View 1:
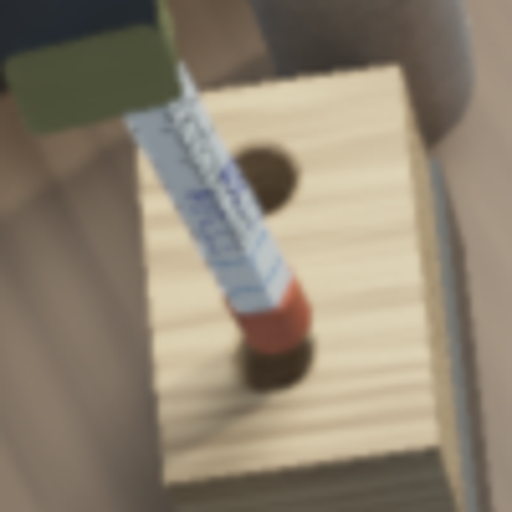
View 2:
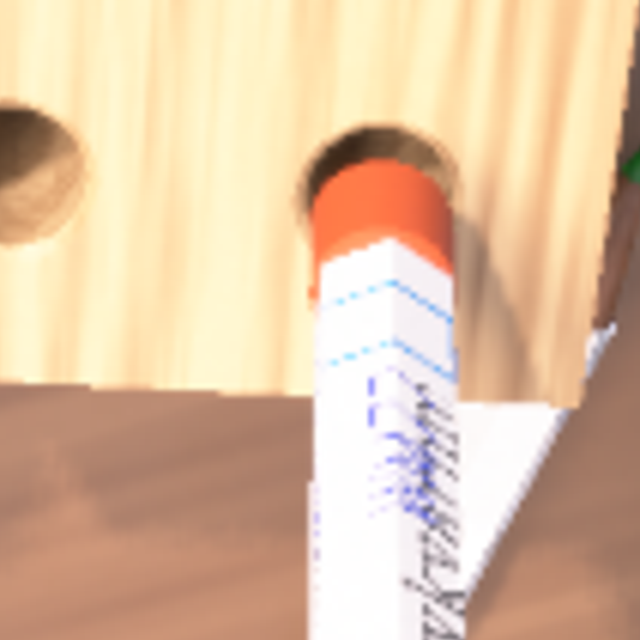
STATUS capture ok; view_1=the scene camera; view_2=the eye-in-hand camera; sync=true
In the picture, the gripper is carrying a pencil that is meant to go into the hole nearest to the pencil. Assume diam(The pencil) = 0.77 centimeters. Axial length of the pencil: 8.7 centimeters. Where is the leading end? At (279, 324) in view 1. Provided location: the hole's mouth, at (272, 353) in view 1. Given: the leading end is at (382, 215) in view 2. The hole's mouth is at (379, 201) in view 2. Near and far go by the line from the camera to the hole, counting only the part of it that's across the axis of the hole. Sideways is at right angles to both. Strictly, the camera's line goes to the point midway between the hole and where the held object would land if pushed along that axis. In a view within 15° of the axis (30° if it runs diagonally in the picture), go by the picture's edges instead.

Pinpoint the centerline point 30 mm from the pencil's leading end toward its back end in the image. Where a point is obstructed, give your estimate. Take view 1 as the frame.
(195, 171)

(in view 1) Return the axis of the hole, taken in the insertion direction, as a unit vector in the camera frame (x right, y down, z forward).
[0.05, 0.41, 0.91]

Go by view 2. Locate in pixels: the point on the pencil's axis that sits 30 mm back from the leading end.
(385, 549)

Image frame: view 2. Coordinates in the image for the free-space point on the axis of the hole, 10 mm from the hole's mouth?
(397, 283)

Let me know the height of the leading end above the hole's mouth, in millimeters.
5.2 mm

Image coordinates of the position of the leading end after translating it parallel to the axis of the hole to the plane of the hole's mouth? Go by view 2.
(373, 174)

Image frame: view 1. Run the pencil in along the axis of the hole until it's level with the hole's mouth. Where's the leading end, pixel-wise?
(287, 347)

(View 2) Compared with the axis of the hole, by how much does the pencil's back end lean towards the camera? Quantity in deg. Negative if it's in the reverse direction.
-4

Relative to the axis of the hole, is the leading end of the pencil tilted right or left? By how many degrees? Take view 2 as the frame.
right, 6°

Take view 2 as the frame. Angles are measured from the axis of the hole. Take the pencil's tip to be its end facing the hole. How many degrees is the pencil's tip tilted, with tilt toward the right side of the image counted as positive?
6°

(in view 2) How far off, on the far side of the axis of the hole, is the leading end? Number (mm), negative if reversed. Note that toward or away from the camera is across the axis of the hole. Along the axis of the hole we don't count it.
-1.6

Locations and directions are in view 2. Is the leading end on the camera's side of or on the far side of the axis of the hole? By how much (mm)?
camera's side, 1.6 mm
